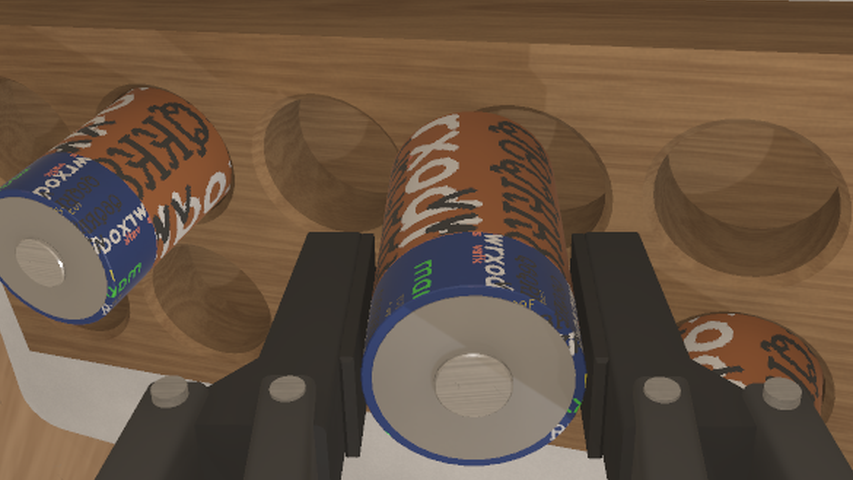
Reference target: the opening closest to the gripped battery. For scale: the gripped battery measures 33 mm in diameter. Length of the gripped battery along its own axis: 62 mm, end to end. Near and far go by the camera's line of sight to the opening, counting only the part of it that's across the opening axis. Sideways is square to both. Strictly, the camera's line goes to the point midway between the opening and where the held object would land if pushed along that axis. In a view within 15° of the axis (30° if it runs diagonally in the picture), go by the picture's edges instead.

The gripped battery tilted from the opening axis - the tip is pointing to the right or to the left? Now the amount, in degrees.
left, 15 degrees
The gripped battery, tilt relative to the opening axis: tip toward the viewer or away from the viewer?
away
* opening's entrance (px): (520, 188)
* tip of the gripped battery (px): (472, 186)
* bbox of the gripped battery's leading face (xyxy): [389, 110, 554, 256]
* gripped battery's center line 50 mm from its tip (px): (473, 336)
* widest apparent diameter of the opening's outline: 168 px
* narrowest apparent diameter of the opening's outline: 135 px
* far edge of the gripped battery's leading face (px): (440, 250)
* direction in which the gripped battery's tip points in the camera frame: [0.02, -0.44, 0.90]
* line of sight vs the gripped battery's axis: 28 degrees
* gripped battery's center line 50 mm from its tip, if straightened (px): (370, 347)
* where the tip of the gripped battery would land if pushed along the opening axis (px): (480, 172)
